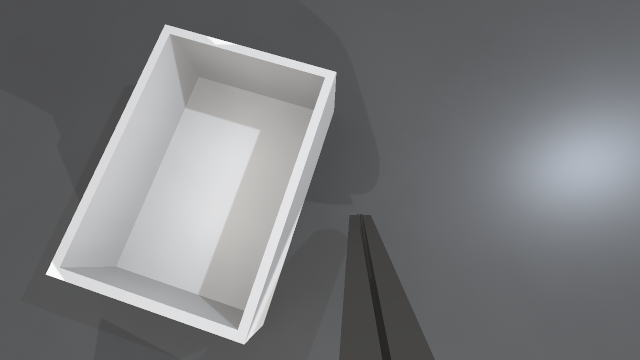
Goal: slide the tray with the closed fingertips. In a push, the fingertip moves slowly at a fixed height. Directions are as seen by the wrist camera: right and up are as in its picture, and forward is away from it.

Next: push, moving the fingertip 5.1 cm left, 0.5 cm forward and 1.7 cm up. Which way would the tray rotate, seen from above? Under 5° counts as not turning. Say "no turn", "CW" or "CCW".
no turn

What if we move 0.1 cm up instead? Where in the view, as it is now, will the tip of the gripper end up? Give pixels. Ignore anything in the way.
[359, 220]

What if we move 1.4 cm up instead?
[359, 192]

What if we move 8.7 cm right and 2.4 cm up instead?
[540, 172]
